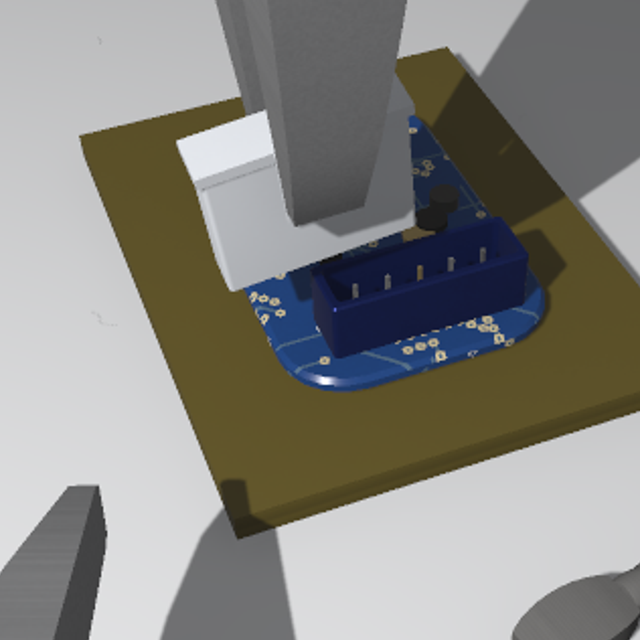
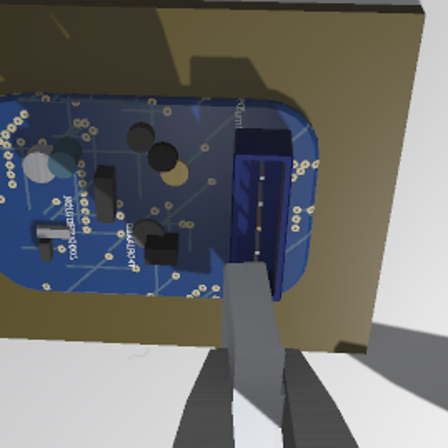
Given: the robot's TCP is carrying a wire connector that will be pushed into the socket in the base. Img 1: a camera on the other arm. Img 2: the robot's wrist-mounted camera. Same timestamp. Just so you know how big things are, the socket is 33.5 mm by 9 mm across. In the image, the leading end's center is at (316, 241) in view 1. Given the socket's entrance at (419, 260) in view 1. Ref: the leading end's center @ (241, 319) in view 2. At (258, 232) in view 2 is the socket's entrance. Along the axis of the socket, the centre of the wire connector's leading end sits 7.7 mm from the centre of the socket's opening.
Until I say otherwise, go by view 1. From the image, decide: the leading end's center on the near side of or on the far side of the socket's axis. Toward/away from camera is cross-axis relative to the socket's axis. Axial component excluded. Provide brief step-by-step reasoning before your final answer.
View 1: leading end at (316, 241), socket at (419, 260)
View 2: leading end at (241, 319), socket at (258, 232)
Let g be the gap along the axis, d the offset away from view 1's camera, and s the offset to the right in view 1
s ≈ -17.4 mm
In view 1 it looks 3.0 mm out along the axis: 0.76 g + 0.65 d + 0.03 s = 3.0
In view 2 it looks -3.8 mm across the axis (right is positive): -0.92 d + 0.4 s = -3.8
Solving: g = 7.6 mm, d = -3.4 mm
=> Near side
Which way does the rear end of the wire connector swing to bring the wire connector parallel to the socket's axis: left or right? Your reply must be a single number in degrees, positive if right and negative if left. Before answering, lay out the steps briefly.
Leading end at (316, 241)
10 mm back along its center line: (308, 200)
If it were straight, that would be at (312, 193)
The difference has a component of 4.0 px left
At about 6.27 px/mm, that's 4.0 / 6.27 = 0.6 mm
Its rear end leans asin(0.6 / 10) = 3° that way, so its leading end points right
=> +3
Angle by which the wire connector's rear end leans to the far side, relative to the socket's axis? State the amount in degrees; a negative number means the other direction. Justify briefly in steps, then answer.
Leading end at (316, 241)
10 mm back along its center line: (308, 200)
If it were straight, that would be at (312, 193)
The difference has a component of 6.0 px to the near side
At about 3.93 px/mm, that's 6.0 / 3.93 = 1.5 mm
Its rear end leans asin(1.5 / 10) = 9° that way, so its leading end points to the far side
=> -9
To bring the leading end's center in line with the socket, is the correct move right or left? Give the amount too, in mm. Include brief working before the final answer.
Leading end at (316, 241), socket at (419, 260)
Gap along the axis ≈ 7.7 mm
Pushed straight in, it lands at (318, 276)
Its miss has a component of 101.8 px left
Scale that way ≈ 5.84 px/mm
Offset = 101.8 / 5.84 = 17.4 mm
=> 17.4 mm right
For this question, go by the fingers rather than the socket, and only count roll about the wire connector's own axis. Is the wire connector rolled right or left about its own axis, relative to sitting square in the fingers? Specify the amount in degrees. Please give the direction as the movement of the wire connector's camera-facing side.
0 deg
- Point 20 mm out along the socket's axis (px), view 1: (421, 164)
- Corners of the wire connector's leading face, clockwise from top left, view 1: (214, 257), (398, 191), (417, 226), (230, 293)
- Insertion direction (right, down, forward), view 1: [0.03, 0.65, 0.76]
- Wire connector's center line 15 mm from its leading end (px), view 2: (248, 370)
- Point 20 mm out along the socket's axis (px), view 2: (258, 287)
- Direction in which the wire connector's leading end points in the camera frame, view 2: [-0.05, -0.70, 0.71]
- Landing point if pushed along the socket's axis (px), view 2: (241, 298)
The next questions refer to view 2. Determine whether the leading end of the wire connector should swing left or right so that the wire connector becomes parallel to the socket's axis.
Right
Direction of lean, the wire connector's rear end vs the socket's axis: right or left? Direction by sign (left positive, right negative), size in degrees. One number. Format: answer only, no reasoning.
-7
